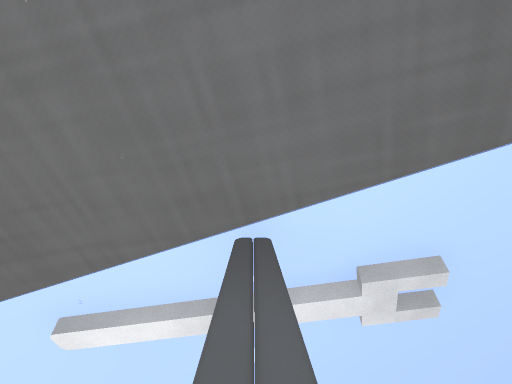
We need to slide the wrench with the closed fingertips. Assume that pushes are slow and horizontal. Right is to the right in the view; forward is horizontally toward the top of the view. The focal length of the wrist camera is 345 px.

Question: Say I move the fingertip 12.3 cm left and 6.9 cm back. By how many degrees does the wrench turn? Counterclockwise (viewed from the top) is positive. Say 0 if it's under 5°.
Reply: 0
